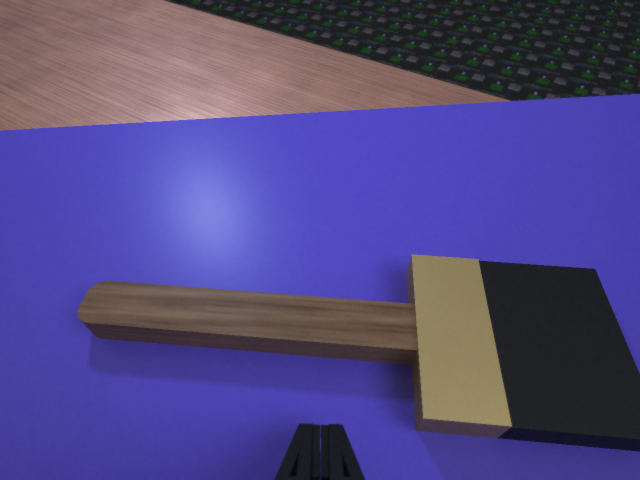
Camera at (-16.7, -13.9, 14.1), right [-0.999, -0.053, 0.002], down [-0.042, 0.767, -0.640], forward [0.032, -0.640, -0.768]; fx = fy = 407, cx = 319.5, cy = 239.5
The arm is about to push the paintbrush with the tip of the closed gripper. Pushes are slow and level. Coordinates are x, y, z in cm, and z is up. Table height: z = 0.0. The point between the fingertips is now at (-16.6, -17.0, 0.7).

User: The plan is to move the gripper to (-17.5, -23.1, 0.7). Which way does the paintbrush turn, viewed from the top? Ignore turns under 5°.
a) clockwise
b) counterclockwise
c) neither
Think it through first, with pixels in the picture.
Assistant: The push goes from (320, 444) to (352, 278).
In the picture, it goes mostly up.
The center of mass is at (415, 334).
The push's line passes left of the center of mass.
Pushing up, left of the center of mass, turns it clockwise.
Answer: a
